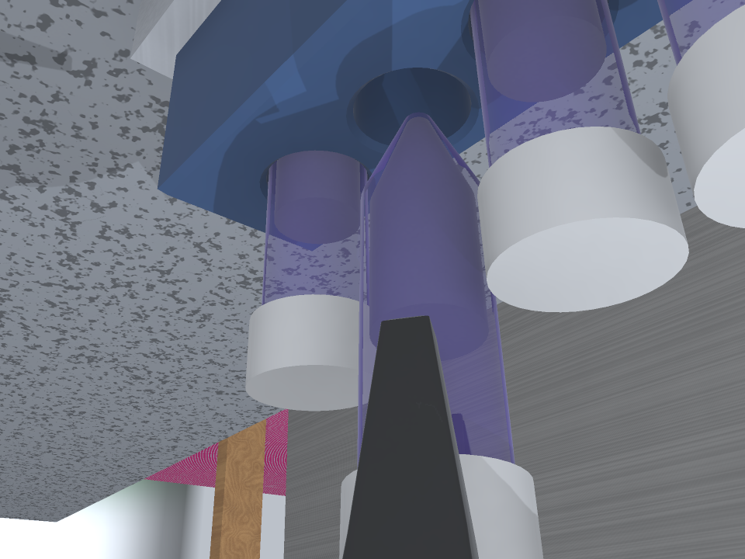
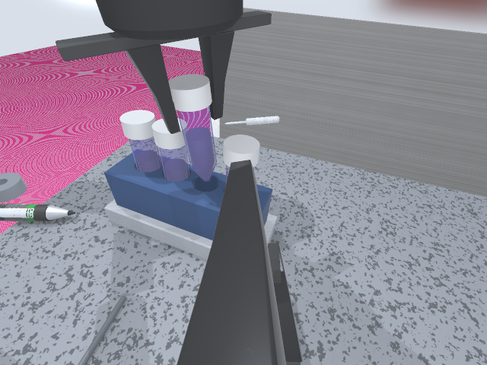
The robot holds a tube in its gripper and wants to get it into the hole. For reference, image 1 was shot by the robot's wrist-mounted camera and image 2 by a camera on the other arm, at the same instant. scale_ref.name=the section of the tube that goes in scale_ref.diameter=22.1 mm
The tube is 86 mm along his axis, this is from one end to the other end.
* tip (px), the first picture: [418, 122]
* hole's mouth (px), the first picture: [412, 115]
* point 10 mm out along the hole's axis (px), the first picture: [415, 156]
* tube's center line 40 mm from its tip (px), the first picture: [426, 295]
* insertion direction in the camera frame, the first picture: [-0.02, -0.88, 0.47]
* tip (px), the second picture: [206, 179]
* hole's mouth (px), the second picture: [206, 181]
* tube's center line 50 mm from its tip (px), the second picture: [197, 130]
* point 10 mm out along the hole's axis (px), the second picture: [206, 173]
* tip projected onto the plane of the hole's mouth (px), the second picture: [206, 181]
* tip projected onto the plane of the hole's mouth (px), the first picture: [417, 116]
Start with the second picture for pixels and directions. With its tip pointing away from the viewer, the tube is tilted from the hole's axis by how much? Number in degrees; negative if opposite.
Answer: 3
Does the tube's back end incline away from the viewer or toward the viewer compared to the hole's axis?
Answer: toward
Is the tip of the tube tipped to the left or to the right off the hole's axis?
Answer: right
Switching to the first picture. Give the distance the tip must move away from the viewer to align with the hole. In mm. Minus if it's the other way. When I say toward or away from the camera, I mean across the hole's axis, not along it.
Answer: 0
